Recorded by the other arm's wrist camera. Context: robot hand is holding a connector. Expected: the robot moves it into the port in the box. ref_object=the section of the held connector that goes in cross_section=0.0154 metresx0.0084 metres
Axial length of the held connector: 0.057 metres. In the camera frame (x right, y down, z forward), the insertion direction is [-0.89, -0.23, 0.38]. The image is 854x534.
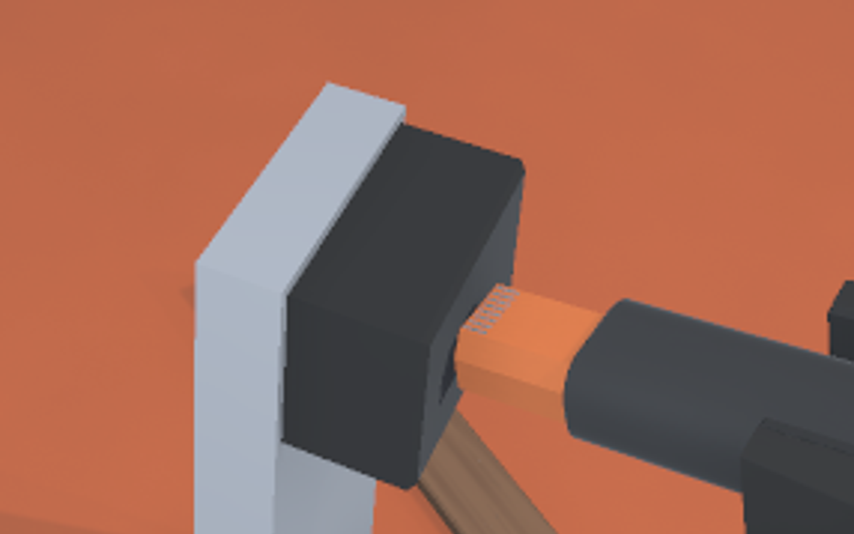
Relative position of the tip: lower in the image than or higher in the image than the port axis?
Higher
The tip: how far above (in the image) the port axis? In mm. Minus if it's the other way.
3.1
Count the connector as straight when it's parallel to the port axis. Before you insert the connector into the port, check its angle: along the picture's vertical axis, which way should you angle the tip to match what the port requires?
Up
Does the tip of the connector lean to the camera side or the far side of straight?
It leans to the far side, by 15°.
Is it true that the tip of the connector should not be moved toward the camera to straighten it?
No
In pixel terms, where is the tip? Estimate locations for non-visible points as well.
[480, 329]
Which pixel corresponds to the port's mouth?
[461, 346]
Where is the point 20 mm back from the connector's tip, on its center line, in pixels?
[612, 370]
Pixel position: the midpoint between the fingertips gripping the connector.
[799, 427]
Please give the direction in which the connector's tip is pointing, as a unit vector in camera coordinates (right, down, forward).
[-0.79, -0.12, 0.60]
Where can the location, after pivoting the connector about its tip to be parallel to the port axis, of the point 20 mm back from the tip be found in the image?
[620, 378]
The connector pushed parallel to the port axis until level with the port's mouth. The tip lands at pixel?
[468, 325]
